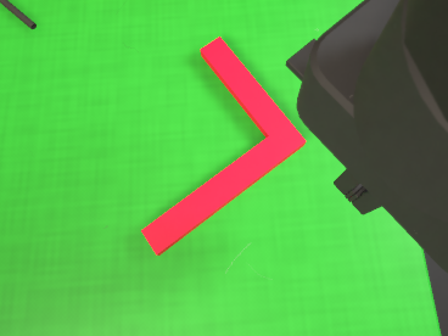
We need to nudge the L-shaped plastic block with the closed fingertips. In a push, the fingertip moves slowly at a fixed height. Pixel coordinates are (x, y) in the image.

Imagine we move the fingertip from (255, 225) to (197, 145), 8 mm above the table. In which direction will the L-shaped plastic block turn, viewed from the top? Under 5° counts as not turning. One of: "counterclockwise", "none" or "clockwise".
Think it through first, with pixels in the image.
In the image, it goes mostly up.
The center of mass is at (233, 143).
The push's line passes left of the center of mass.
Pushing up, left of the center of mass, turns it clockwise.
Answer: clockwise
